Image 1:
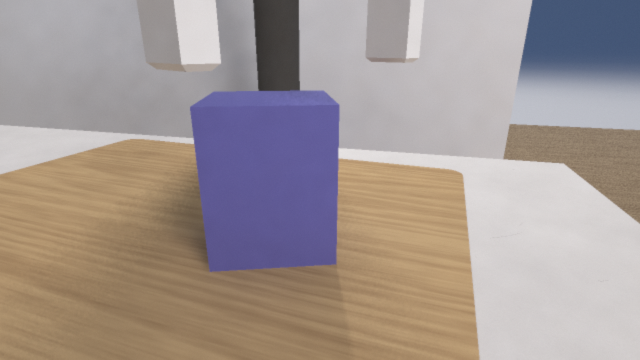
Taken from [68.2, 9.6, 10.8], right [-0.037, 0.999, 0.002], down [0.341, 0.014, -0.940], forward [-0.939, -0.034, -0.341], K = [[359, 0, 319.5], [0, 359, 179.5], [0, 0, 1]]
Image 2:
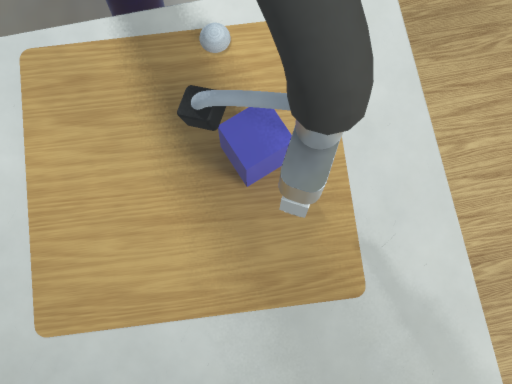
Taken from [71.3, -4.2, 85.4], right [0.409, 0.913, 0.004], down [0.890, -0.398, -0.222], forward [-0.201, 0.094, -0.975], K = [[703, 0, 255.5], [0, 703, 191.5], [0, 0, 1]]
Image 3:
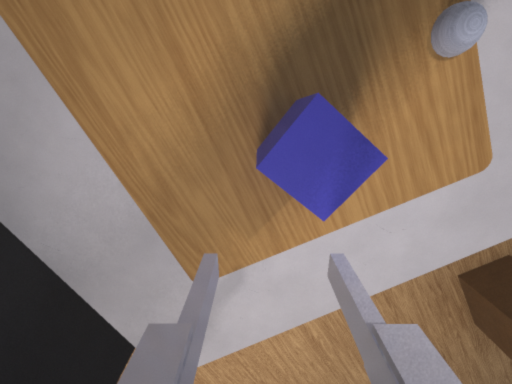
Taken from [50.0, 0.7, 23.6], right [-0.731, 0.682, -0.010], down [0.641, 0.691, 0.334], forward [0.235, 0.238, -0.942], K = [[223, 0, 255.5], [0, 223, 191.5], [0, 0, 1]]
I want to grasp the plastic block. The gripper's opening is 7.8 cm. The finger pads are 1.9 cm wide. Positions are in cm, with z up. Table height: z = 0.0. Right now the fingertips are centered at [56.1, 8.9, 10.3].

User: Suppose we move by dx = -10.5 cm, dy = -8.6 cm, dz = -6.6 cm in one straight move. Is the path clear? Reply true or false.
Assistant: false

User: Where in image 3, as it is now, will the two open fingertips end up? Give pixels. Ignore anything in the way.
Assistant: [245, 69] and [344, 68]

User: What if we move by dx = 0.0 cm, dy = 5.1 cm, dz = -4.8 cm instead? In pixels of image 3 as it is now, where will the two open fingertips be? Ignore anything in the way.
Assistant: [264, 264] and [345, 264]

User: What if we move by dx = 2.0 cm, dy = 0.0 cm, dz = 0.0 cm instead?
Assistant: [200, 278] and [306, 278]

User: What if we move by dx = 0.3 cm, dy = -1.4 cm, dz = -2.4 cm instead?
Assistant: [208, 236] and [305, 236]

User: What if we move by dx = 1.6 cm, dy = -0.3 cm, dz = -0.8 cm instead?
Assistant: [202, 267] and [305, 266]

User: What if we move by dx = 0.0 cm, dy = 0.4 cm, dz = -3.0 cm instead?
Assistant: [227, 244] and [320, 243]

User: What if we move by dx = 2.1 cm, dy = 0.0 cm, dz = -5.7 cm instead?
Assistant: [213, 238] and [293, 238]

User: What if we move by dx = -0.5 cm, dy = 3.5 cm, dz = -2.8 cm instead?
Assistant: [257, 265] and [347, 265]

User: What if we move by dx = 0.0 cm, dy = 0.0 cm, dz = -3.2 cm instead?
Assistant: [225, 239] and [316, 239]
